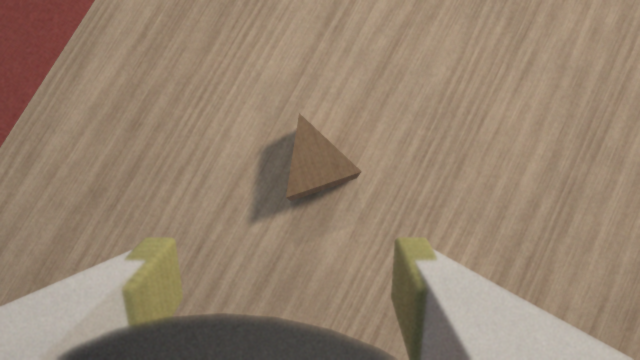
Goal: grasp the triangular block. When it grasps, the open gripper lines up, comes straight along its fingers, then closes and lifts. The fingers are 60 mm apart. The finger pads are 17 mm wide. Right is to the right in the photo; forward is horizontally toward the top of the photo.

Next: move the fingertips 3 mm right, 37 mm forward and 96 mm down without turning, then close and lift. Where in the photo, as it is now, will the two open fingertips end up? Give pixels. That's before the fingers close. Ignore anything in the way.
(255, 180) and (363, 180)

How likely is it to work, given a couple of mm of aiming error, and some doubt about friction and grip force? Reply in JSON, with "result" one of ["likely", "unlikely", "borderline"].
{"result": "unlikely"}

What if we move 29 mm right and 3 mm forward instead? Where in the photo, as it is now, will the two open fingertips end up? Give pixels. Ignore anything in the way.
(281, 260) and (493, 260)

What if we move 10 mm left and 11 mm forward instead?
(146, 231) and (356, 231)

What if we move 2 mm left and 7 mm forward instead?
(173, 244) and (383, 244)

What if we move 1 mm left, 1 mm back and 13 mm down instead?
(191, 266) and (379, 266)
